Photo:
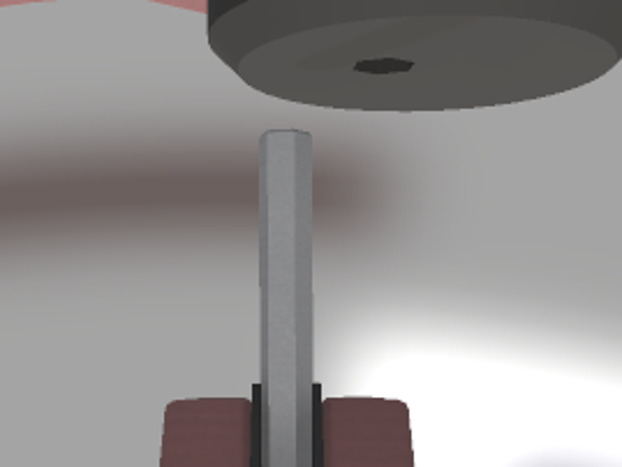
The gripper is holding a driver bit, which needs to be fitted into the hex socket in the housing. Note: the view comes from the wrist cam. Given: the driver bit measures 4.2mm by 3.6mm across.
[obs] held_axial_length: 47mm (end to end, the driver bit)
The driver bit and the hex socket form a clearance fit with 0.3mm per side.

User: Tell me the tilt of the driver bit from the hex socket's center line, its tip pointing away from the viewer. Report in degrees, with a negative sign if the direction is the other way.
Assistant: 0
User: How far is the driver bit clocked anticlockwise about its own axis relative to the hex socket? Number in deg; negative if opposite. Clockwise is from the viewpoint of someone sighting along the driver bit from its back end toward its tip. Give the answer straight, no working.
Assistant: -13
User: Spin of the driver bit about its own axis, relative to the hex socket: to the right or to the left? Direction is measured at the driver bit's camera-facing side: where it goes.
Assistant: Right
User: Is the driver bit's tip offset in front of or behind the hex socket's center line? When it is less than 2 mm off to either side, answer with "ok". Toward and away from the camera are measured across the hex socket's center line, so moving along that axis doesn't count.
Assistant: Behind
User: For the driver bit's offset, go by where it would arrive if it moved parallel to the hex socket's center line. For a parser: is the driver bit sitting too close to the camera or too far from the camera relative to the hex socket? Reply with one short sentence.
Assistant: It is too far from the camera.
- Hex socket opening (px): (383, 66)
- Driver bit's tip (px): (285, 133)
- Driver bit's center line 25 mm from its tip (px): (286, 459)
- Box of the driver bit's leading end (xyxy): [259, 128, 311, 138]
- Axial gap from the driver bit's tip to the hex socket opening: 4 mm
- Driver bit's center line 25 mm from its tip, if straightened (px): (286, 459)
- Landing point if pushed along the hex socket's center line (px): (285, 76)
